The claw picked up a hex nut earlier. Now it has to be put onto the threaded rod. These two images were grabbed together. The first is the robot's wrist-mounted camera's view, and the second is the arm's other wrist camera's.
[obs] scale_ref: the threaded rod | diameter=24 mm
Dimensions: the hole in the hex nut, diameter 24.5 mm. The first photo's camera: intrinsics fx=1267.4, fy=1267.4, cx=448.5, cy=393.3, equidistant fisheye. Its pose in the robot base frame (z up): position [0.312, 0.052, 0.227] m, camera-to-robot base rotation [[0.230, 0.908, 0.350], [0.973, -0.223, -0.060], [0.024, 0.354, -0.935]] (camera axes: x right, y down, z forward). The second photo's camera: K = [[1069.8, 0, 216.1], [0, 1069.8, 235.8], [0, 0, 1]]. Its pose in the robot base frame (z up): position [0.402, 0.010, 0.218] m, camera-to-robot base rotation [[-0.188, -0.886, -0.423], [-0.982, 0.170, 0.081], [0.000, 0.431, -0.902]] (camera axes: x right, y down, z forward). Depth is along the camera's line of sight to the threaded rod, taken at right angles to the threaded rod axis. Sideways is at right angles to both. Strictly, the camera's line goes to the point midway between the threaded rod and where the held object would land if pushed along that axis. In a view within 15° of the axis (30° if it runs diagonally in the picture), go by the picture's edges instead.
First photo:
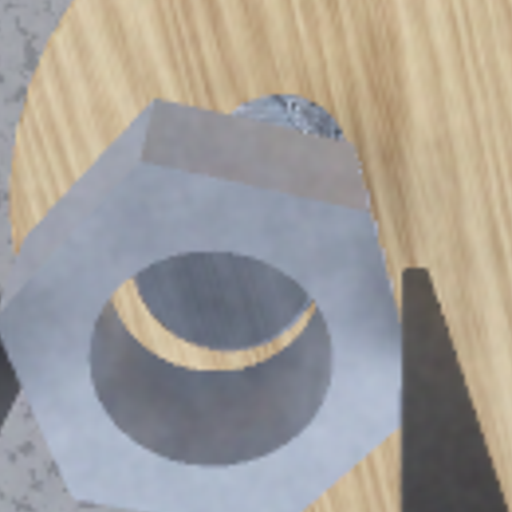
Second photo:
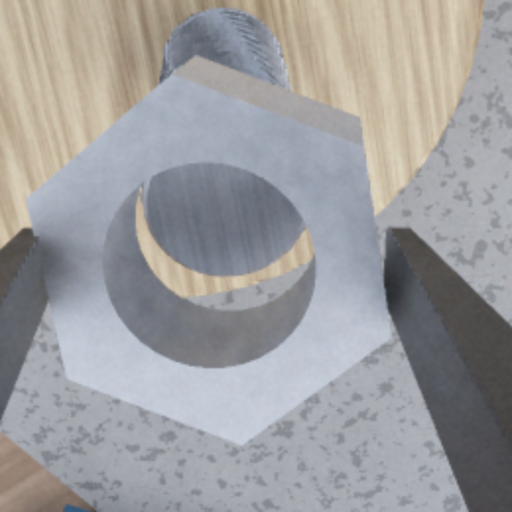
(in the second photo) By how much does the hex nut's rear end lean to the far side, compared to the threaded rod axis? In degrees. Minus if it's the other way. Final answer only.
-10
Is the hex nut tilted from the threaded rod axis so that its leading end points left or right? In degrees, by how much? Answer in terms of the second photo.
Right, 6°
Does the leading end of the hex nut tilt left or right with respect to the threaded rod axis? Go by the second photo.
Right
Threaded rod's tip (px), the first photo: [223, 261]
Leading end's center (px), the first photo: [214, 276]
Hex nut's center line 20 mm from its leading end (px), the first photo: [211, 361]
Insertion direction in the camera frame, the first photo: [-0.02, -0.35, 0.93]
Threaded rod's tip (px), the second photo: [225, 204]
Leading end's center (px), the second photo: [226, 222]
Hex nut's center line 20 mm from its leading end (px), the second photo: [208, 267]
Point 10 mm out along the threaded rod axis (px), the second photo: [226, 236]
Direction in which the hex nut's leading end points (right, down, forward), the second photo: [0.11, -0.26, 0.96]
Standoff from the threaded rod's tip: 0.006 m
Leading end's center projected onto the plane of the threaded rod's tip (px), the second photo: [226, 203]
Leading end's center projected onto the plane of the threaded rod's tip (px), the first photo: [222, 262]
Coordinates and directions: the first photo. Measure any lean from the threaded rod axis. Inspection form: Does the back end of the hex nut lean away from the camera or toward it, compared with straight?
The back end leans 5° away from the camera.
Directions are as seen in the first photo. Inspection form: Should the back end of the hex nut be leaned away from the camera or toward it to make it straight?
The back end should be leaned 5° toward the camera.
